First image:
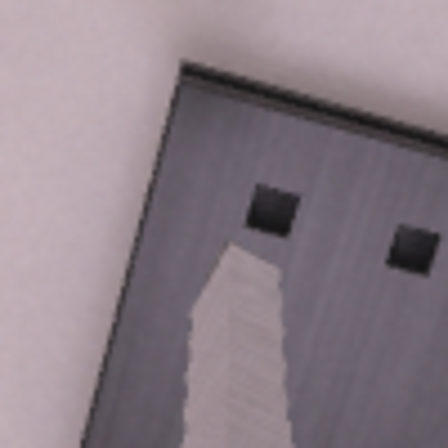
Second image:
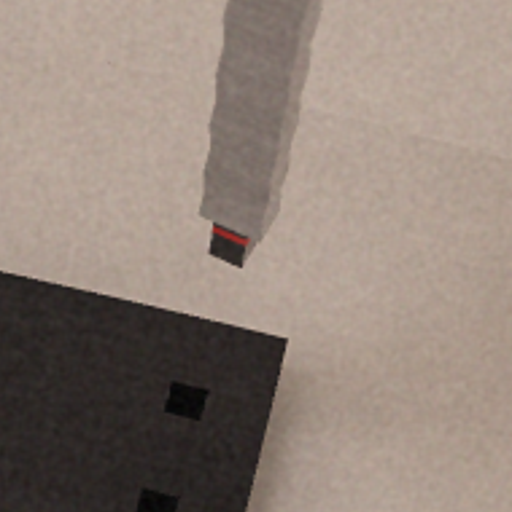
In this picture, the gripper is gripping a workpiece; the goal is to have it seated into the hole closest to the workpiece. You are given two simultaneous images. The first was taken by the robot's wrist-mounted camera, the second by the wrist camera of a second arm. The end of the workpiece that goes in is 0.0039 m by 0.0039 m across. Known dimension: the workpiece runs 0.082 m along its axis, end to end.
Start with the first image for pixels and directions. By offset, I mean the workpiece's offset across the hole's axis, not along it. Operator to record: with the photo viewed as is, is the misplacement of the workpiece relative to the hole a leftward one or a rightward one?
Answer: Leftward
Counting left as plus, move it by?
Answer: -3.6 mm
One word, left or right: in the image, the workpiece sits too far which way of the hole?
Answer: left
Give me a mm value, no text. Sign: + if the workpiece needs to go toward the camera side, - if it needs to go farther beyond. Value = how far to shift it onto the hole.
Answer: -3.3
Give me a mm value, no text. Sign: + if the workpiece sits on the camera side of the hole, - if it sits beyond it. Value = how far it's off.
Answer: 3.3
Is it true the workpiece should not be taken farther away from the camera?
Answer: No
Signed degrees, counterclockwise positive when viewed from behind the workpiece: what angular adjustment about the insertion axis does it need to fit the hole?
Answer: +13
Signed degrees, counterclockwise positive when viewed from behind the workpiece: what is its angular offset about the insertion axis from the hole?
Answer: -13
